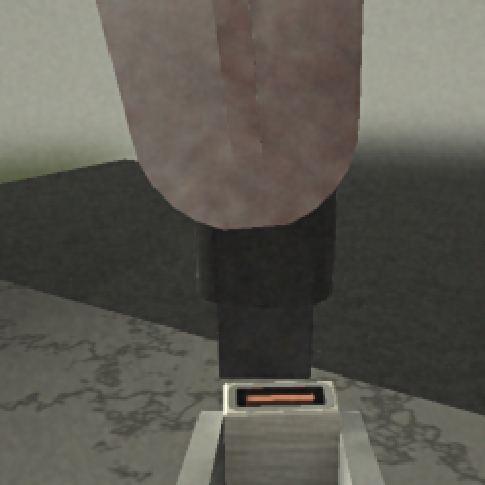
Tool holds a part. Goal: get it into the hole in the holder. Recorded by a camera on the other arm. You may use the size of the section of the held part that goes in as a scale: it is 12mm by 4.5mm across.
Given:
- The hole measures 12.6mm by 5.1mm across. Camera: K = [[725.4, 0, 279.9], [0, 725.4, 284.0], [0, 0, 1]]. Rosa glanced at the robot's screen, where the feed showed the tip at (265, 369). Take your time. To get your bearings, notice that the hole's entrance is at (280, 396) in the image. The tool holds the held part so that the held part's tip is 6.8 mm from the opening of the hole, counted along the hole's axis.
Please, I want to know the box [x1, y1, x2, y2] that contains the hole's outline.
[236, 385, 327, 407]
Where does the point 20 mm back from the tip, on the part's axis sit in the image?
(265, 231)
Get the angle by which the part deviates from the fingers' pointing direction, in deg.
7°
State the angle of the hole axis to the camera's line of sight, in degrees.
57°
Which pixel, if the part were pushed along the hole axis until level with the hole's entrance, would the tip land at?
(265, 412)
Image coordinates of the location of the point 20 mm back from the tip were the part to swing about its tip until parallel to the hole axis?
(265, 227)
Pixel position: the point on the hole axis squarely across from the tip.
(281, 354)
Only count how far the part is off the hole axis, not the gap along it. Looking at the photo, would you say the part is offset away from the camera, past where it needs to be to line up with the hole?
No
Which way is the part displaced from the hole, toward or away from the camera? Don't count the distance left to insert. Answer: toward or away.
toward
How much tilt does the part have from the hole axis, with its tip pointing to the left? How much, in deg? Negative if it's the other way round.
0
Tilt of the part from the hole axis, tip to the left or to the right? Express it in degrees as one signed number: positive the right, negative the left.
0
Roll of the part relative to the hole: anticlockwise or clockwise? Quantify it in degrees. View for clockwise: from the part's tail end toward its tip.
Clockwise, 3°
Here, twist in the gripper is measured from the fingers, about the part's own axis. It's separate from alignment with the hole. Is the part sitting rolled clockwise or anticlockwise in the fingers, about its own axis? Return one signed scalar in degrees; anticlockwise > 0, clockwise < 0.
0
